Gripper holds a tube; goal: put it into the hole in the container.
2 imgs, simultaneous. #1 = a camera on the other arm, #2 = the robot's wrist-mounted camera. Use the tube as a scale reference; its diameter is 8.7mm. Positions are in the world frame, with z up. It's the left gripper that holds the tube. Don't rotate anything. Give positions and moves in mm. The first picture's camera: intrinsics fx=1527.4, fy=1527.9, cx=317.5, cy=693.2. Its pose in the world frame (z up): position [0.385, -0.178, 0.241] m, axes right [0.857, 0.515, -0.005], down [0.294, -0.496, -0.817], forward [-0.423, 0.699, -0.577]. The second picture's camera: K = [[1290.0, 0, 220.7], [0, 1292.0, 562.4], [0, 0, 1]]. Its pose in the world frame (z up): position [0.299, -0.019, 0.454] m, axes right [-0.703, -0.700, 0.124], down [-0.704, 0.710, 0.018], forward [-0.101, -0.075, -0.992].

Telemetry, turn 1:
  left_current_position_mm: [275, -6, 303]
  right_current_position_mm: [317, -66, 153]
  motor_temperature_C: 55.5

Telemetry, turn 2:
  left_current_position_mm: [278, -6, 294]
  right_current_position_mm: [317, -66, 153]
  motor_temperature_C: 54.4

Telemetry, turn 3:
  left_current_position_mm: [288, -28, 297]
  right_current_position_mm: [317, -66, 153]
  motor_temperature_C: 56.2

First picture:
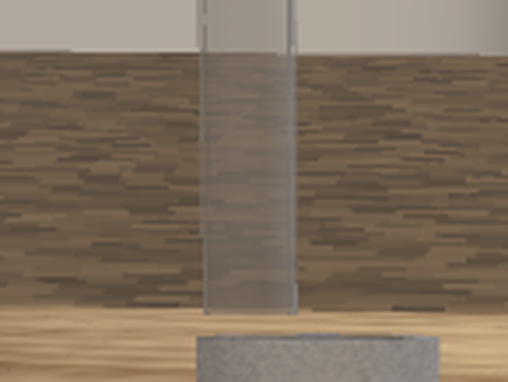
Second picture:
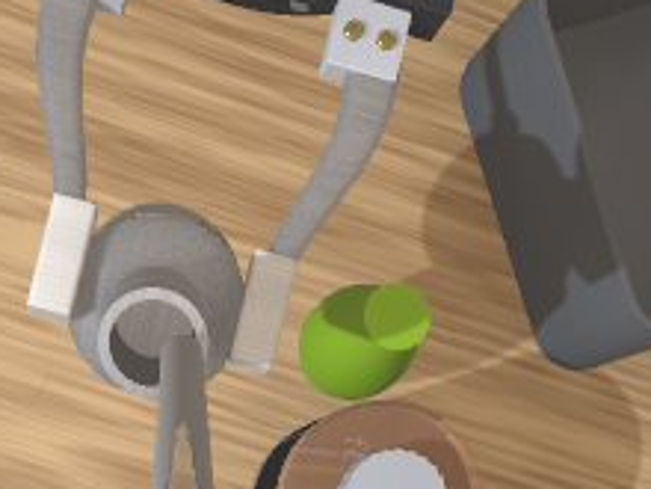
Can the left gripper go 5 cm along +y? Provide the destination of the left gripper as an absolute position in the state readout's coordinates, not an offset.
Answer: [288, 22, 297]
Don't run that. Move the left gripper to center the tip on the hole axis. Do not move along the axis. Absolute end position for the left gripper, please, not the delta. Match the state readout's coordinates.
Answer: [294, -25, 297]
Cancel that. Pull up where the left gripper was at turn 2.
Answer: [278, -6, 294]
